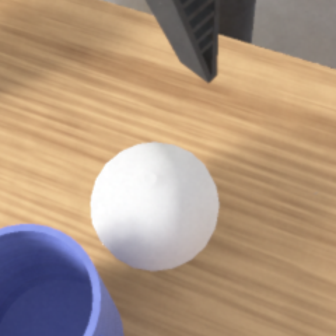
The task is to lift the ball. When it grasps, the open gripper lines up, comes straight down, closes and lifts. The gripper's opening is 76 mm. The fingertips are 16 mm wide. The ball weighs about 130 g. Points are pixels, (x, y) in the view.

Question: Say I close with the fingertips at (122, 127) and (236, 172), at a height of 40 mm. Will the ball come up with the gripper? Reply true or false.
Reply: false
